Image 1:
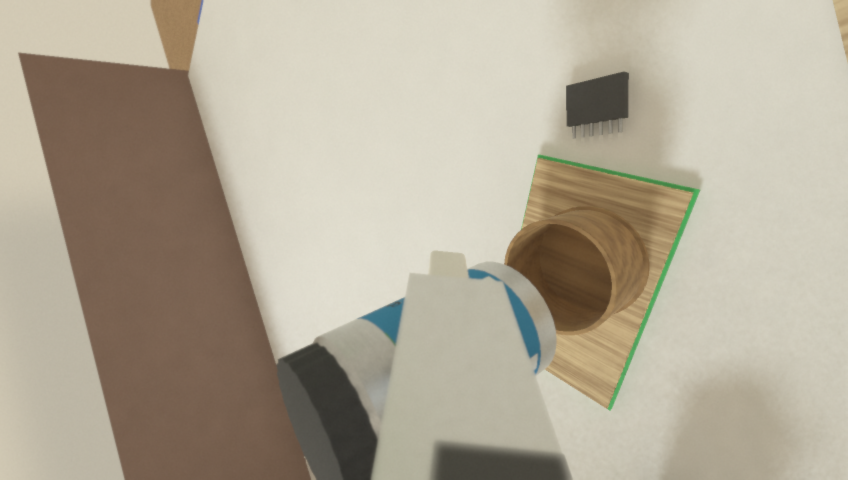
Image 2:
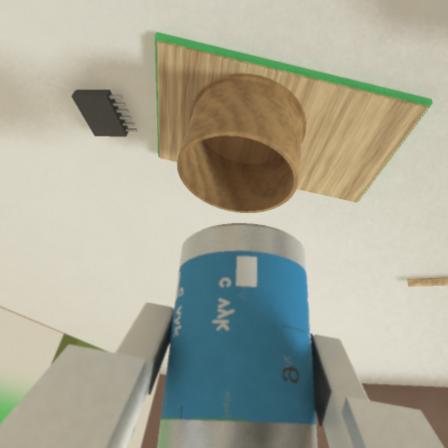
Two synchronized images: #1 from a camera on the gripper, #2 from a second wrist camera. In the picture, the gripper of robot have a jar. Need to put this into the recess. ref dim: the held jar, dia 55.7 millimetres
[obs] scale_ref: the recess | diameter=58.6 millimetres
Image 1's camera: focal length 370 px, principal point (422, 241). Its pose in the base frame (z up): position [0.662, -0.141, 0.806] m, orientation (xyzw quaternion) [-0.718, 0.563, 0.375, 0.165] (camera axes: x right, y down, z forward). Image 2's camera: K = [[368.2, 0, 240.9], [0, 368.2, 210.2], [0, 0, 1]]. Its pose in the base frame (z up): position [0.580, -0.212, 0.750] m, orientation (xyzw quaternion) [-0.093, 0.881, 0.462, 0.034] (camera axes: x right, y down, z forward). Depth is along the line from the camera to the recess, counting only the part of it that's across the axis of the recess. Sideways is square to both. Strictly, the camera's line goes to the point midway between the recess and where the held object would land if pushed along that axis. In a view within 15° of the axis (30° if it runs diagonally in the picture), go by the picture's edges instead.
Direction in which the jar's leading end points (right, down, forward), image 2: [0.03, -0.86, 0.50]
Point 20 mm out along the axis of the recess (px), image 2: (230, 209)

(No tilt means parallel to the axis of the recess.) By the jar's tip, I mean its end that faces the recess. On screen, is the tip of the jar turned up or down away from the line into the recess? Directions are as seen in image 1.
up

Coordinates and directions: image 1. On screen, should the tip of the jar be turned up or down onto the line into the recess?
down
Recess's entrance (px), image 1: (553, 278)
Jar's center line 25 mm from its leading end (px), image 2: (241, 303)
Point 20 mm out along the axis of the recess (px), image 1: (534, 288)

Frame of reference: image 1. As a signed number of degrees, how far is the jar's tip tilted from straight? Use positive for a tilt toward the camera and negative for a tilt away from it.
+8°

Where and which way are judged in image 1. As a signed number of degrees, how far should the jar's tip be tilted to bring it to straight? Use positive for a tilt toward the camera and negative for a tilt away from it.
-8°
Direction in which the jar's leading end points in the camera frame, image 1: [0.78, -0.28, 0.57]
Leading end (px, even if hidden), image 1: (505, 316)

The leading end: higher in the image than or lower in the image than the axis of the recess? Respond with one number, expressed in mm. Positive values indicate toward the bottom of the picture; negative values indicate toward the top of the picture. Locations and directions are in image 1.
5
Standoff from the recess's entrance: 40 mm
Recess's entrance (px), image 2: (236, 178)

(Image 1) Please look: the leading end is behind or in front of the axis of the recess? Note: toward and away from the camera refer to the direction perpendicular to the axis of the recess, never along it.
Behind

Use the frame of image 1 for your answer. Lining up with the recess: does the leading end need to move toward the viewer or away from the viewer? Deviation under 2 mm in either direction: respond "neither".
Toward
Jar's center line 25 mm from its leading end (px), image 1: (468, 339)
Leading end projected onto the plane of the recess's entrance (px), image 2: (254, 182)
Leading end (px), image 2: (243, 249)
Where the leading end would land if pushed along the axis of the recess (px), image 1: (548, 292)

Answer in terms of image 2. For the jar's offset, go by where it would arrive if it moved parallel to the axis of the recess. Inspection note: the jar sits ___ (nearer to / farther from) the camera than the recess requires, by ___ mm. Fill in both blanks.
Farther from, 1 mm

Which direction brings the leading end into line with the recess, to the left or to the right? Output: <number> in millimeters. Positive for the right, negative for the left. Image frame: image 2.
-9
